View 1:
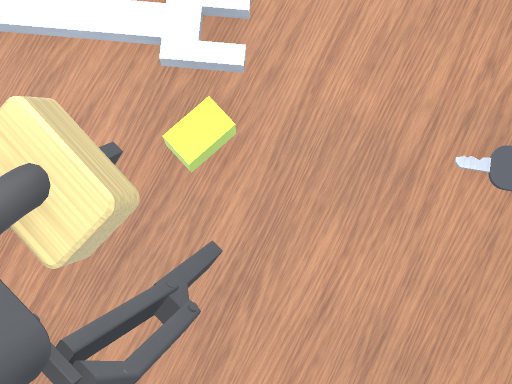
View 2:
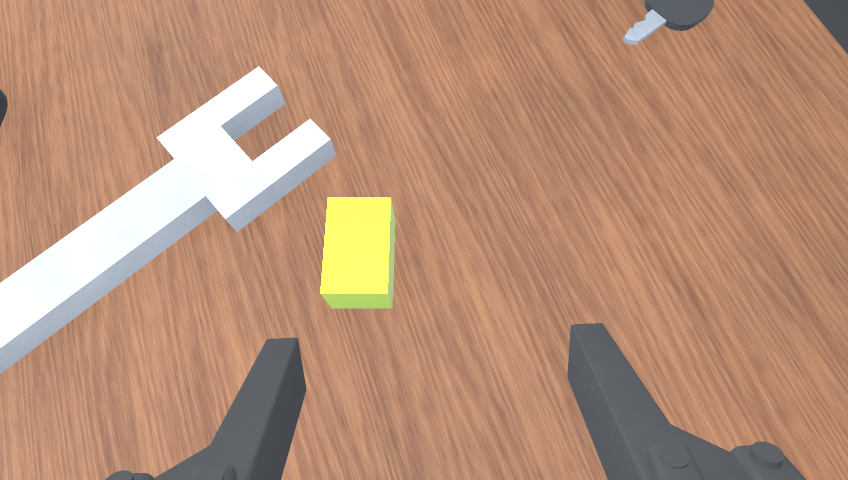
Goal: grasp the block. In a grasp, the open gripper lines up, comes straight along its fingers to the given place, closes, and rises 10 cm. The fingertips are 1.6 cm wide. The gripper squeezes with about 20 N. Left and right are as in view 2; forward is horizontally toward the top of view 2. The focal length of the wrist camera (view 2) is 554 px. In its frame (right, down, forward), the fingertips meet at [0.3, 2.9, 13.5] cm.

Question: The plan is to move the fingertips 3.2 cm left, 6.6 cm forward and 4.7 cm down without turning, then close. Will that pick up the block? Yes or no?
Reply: Yes
